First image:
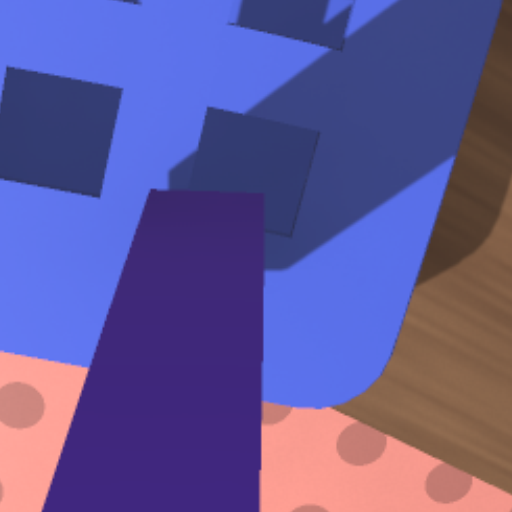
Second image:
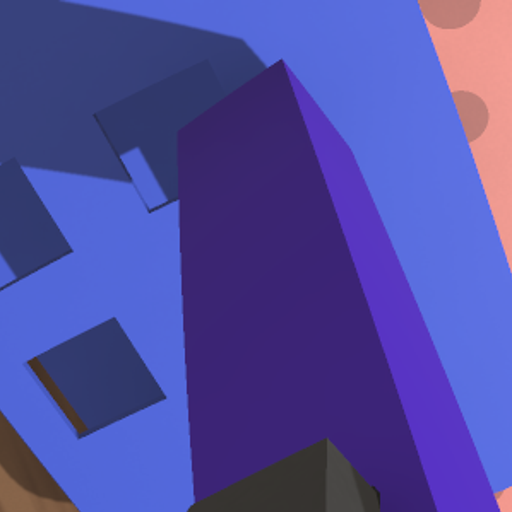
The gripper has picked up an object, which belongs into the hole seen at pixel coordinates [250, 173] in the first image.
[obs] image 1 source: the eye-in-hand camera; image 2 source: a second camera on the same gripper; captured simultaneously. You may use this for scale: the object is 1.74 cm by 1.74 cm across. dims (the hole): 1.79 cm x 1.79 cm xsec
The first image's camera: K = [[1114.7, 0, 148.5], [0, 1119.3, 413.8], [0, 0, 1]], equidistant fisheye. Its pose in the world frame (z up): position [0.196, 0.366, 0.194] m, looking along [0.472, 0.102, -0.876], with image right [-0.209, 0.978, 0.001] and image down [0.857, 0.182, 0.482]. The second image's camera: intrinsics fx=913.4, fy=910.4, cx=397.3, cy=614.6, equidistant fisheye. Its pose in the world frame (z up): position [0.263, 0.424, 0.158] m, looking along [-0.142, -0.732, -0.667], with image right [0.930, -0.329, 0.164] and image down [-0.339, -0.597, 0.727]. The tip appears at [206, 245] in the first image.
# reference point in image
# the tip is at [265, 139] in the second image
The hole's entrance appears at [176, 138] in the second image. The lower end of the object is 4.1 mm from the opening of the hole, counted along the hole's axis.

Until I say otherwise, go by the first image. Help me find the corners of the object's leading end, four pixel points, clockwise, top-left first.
[150, 189], [264, 193], [260, 299], [149, 295]

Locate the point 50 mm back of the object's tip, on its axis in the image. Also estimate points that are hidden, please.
[183, 391]

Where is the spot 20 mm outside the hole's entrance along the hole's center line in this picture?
[263, 214]

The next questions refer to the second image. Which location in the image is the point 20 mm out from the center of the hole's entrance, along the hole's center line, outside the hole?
[169, 183]

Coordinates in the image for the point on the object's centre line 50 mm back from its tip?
[312, 333]

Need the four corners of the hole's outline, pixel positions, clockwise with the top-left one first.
[92, 114], [207, 58], [259, 163], [149, 213]

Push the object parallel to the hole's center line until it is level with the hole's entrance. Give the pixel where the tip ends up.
[264, 131]

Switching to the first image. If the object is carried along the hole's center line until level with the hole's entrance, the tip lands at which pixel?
[204, 236]

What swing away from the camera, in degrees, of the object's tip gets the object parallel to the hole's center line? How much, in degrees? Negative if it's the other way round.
-2

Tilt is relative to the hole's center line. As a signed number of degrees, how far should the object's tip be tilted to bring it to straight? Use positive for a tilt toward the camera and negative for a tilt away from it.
+2°

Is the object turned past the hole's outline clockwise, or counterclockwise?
counterclockwise

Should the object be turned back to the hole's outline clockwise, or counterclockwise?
clockwise

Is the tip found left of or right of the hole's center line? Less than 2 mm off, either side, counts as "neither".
Left

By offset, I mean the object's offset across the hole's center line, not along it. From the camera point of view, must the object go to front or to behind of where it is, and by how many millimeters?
To front, 8.6 mm

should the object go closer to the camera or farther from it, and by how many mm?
closer to the camera, 8.6 mm

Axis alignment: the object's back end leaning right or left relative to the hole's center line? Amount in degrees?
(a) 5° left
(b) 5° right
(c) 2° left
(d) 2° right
a

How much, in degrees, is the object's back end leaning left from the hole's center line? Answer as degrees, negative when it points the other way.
5
